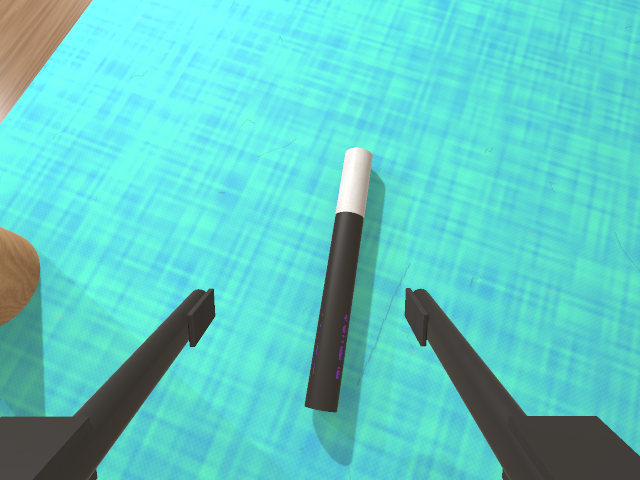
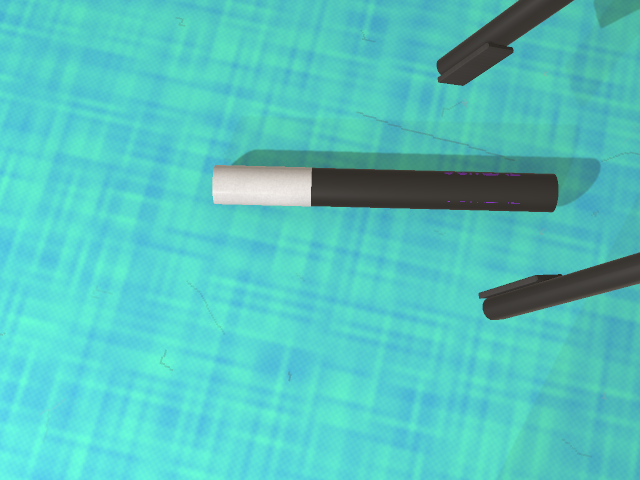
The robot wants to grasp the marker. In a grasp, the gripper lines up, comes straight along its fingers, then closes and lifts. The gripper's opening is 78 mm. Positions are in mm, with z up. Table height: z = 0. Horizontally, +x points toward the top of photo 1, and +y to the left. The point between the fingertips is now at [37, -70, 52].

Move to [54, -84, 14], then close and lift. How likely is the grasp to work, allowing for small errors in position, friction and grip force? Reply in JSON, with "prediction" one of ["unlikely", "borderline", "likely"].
{"prediction": "borderline"}
